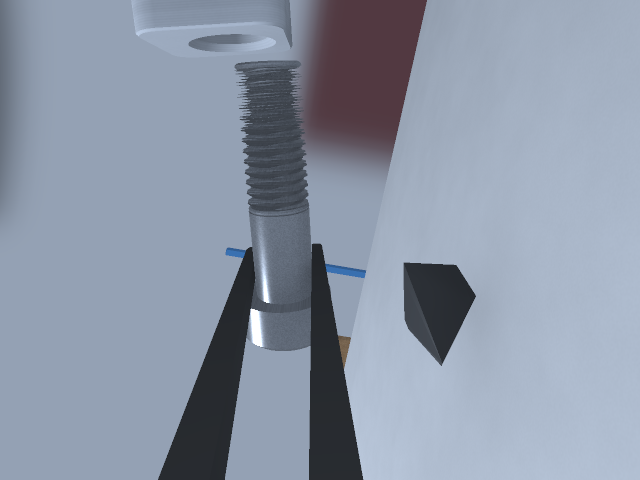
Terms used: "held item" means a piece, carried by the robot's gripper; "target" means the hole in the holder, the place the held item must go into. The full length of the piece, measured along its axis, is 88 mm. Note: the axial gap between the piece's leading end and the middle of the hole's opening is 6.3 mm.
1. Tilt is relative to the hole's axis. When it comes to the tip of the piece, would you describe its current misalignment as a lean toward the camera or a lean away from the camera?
Toward
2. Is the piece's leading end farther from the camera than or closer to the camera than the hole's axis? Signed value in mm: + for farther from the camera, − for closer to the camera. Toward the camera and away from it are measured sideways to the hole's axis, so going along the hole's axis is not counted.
-5.3
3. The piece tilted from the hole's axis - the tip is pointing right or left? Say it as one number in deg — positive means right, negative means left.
0
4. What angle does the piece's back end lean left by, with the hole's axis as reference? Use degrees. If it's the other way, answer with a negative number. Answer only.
0
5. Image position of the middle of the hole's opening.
(232, 44)
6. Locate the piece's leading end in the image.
(267, 62)
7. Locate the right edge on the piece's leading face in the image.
(298, 61)
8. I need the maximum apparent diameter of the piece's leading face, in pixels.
63
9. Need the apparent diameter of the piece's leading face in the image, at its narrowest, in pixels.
4
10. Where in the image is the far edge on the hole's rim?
(234, 50)
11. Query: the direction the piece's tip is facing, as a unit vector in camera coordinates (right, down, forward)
[-0.05, -0.94, -0.32]
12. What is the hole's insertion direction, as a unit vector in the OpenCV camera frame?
[-0.05, -0.97, -0.23]
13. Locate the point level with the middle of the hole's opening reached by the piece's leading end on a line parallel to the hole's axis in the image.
(265, 39)
